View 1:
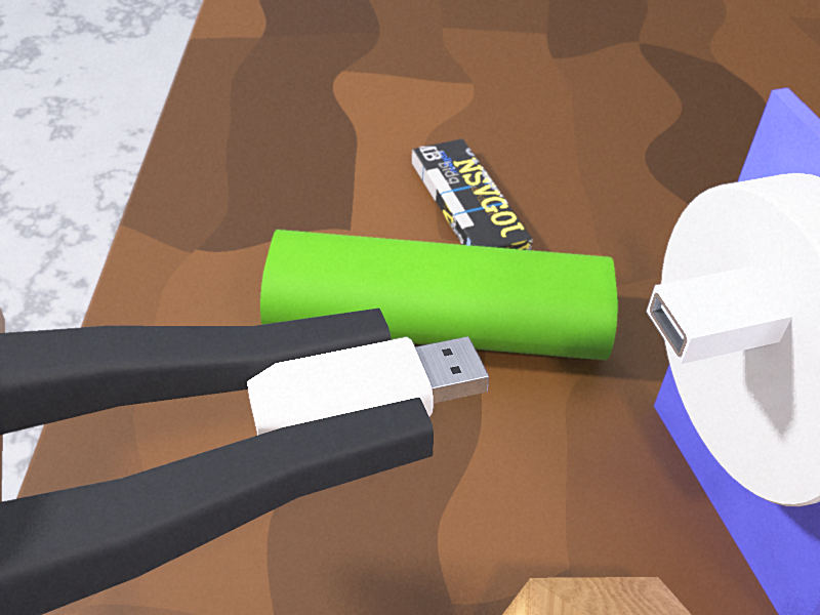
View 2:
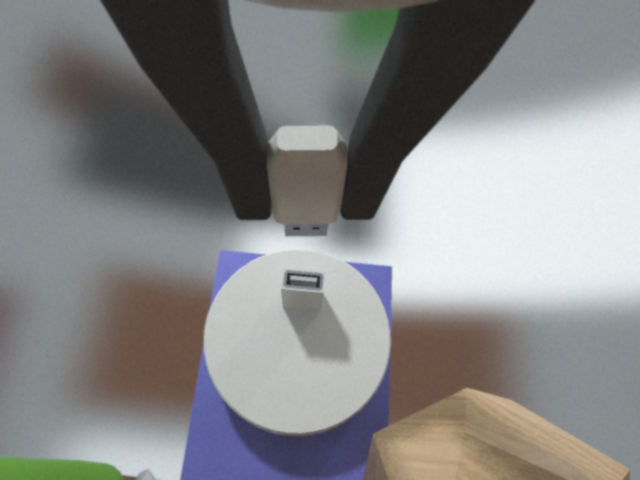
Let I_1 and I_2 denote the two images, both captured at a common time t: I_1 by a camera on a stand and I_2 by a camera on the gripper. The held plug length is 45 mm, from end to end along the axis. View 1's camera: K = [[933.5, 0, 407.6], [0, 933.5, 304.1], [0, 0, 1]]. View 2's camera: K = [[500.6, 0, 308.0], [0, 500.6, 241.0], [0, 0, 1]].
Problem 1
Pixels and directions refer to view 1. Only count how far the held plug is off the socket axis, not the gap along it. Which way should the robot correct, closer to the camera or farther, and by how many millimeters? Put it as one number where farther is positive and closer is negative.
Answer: +0.7 mm
